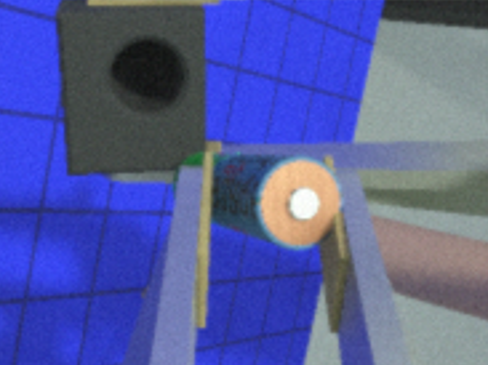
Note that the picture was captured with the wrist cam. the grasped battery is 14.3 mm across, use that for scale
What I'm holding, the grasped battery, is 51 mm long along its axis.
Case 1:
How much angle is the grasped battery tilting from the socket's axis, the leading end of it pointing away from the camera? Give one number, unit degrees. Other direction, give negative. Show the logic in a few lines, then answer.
Leading end at (203, 185)
50 mm back along its center line: (301, 203)
If it were straight, that would be at (243, 295)
The difference has a component of 61.4 px toward the camera
At about 5.88 px/mm, that's 61.4 / 5.88 = 10.4 mm
Its rear end leans asin(10.4 / 50) = 12° that way, so its leading end points away from the camera
So: +12

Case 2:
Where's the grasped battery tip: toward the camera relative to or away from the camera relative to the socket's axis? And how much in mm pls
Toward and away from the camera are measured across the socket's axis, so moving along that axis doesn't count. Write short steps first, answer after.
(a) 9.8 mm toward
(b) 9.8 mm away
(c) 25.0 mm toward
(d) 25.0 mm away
Leading end at (203, 185), socket at (147, 78)
Gap along the axis ≈ 3.1 mm
Pushed straight in, it lands at (202, 180)
Its miss has a component of 114.3 px away from the camera
Scale that way ≈ 4.57 px/mm
Offset = 114.3 / 4.57 = 25.0 mm
So: d

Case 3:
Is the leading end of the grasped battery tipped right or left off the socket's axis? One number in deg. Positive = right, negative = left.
-15
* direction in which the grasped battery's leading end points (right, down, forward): [-0.28, -0.06, 0.96]
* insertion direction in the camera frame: [-0.11, -0.35, 0.93]
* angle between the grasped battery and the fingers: 36 degrees
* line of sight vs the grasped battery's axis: 17 degrees
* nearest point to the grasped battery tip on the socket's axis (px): (148, 81)
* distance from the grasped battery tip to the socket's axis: 25.4 mm
